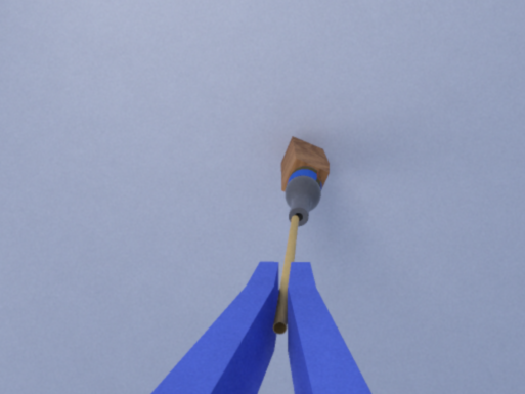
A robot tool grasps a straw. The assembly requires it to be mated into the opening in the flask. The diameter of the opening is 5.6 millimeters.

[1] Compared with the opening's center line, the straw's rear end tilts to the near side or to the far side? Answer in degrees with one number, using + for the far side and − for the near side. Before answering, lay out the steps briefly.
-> Tip at (295, 219)
50 mm back along its center line: (291, 244)
If it were straight, that would be at (288, 249)
The difference has a component of 5.4 px to the near side
At about 1.89 px/mm, that's 5.4 / 1.89 = 2.9 mm
Its rear end leans asin(2.9 / 50) = 3° that way, so its tip points to the far side
Final answer: -3
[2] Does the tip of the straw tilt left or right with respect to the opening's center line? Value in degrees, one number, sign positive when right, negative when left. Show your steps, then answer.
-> Tip at (295, 219)
50 mm back along its center line: (291, 244)
If it were straight, that would be at (288, 249)
The difference has a component of 2.0 px right
At about 2.02 px/mm, that's 2.0 / 2.02 = 1.0 mm
Its rear end leans asin(1.0 / 50) = 1° that way, so its tip points left
Final answer: -1
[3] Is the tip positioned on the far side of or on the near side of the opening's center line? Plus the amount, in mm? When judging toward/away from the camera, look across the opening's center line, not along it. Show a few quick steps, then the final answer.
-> Tip at (295, 219), opening at (298, 217)
Gap along the axis ≈ 9.7 mm
Pushed straight in, it lands at (296, 214)
Its miss has a component of 2.2 px to the near side
Scale that way ≈ 1.55 px/mm
Offset = 2.2 / 1.55 = 1.4 mm
Final answer: 1.4 mm to the near side
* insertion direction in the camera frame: [0.02, -0.29, 0.96]
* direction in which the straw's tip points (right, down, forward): [-0.01, -0.24, 0.97]
